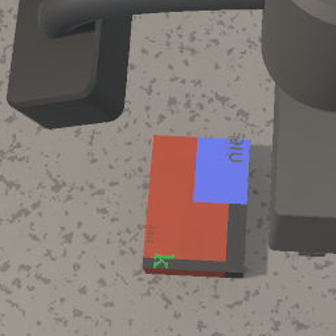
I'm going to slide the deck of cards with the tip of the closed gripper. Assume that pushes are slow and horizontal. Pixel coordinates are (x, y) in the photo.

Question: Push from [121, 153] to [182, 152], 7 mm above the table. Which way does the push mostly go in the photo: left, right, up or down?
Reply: right

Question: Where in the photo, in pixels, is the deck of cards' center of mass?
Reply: [198, 206]

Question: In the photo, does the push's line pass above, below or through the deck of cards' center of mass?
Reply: Above it

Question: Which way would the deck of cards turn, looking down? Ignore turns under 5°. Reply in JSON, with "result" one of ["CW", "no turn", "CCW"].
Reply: {"result": "CW"}
